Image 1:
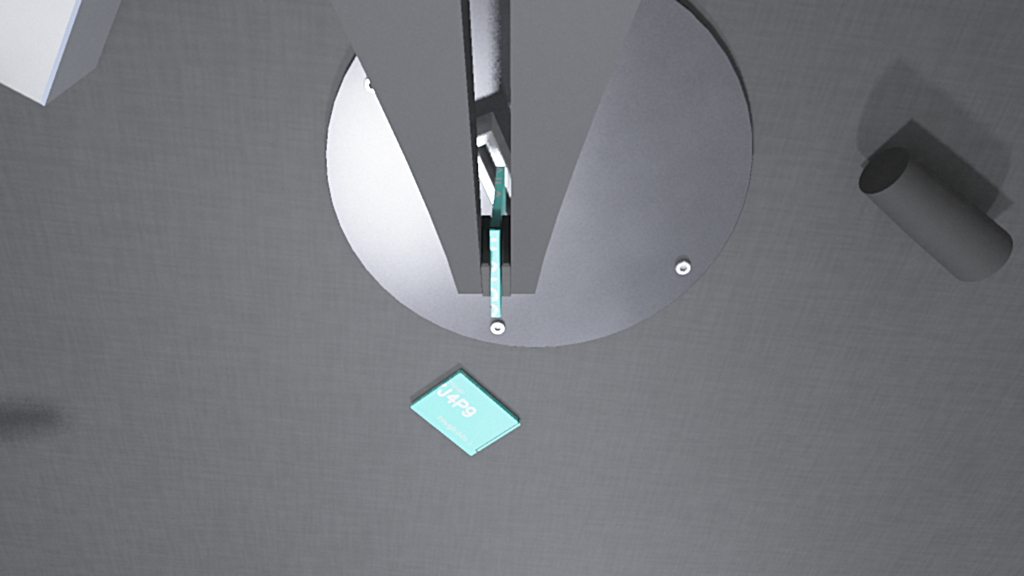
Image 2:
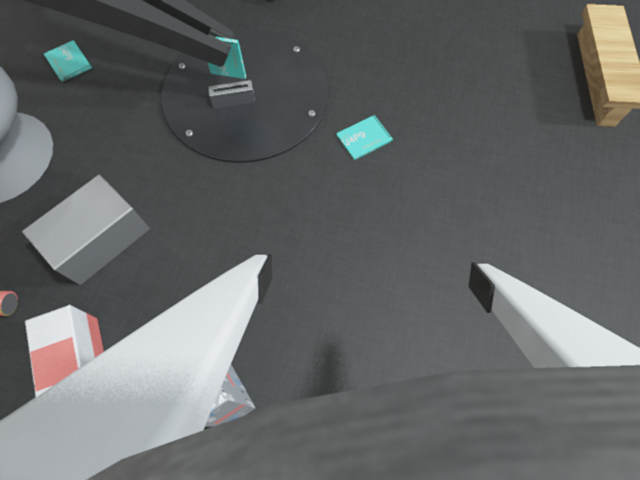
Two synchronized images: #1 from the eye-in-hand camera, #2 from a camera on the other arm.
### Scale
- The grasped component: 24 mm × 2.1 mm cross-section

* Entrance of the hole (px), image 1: (498, 185)
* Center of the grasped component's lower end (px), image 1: (501, 207)
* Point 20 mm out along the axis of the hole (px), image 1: (497, 221)
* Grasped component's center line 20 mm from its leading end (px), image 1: (497, 247)
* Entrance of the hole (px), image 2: (230, 87)
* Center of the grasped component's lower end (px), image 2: (228, 75)
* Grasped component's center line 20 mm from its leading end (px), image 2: (222, 53)
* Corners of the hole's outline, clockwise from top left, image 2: (212, 88), (247, 83), (248, 86), (212, 91)
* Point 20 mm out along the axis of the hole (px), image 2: (224, 66)
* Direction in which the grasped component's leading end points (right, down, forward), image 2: [-0.02, 0.35, 0.94]
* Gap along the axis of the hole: 11.2 mm
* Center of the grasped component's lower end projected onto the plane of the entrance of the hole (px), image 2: (231, 86)
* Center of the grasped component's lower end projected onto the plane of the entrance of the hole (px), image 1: (502, 187)

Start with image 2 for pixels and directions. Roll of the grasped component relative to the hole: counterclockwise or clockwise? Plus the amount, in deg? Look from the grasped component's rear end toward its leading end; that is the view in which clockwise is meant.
Clockwise, 21.9 degrees

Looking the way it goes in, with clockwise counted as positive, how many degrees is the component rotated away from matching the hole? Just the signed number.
+21.9

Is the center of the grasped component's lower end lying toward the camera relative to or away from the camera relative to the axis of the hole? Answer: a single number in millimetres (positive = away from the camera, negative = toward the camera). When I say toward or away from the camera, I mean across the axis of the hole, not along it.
0.4

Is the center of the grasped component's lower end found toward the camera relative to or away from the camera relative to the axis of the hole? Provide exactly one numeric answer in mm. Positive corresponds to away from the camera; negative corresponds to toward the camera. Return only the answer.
0.4

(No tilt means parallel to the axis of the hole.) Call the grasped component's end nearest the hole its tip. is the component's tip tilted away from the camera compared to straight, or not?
yes

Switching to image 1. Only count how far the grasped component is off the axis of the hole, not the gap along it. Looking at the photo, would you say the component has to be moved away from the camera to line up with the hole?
No

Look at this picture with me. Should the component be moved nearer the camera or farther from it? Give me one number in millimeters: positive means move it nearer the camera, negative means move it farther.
+0.8 mm

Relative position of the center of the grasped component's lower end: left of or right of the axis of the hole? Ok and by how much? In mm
Right, 0.9 mm

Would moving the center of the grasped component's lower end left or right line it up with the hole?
Left

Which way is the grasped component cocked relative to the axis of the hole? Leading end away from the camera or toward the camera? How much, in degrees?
Toward, 0.9 degrees
